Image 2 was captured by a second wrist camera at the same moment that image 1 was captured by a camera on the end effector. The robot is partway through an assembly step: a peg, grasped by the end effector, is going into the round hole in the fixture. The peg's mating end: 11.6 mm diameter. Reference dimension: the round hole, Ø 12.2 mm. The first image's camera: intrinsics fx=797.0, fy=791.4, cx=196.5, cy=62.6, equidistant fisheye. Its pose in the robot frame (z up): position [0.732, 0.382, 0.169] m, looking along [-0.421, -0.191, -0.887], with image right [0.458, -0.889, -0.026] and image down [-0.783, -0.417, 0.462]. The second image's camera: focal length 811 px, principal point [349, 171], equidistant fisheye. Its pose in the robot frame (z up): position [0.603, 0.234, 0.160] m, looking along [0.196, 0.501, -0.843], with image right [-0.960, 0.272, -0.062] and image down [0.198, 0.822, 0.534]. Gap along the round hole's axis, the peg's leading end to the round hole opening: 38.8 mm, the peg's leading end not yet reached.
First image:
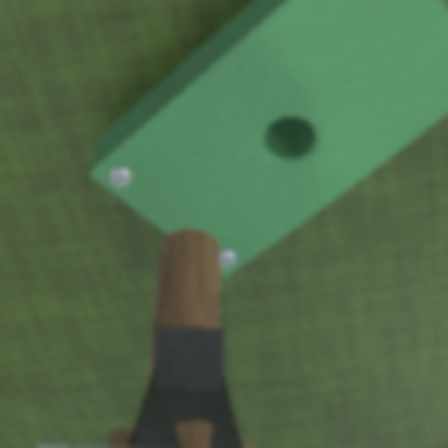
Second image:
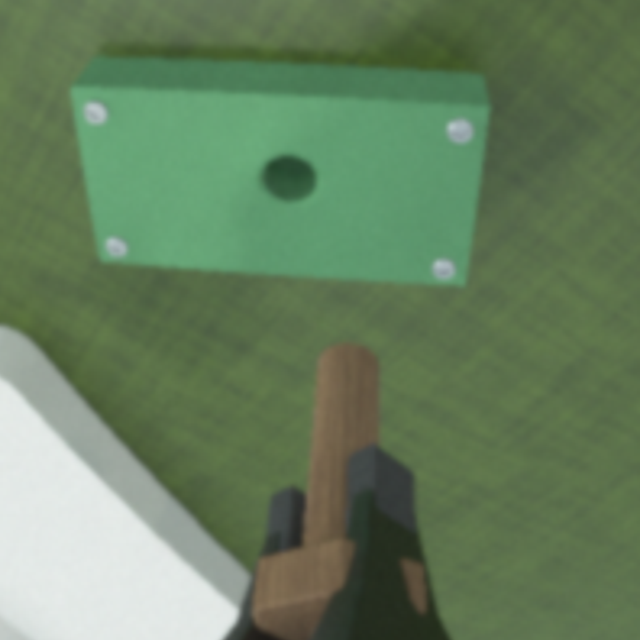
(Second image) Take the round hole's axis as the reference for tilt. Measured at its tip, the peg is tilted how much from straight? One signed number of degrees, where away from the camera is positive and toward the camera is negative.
+2°
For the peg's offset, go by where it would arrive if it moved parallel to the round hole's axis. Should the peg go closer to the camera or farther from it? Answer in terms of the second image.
Closer
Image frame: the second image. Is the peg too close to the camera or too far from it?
Too far
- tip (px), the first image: [190, 250]
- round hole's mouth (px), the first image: [289, 140]
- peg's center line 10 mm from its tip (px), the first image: [188, 287]
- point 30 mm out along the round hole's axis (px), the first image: [300, 220]
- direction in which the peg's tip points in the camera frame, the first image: [0.03, -0.51, 0.86]
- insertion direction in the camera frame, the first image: [0.03, -0.46, 0.89]
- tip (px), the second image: [348, 365]
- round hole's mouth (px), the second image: [289, 181]
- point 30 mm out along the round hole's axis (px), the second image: [269, 269]
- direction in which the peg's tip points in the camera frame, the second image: [0.03, -0.51, 0.86]
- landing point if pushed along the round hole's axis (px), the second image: [359, 241]
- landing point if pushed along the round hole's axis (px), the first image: [195, 141]
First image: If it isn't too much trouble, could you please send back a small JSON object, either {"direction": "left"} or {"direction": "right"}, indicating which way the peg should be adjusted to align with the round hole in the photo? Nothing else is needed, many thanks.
{"direction": "right"}
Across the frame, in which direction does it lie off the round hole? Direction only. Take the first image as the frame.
left
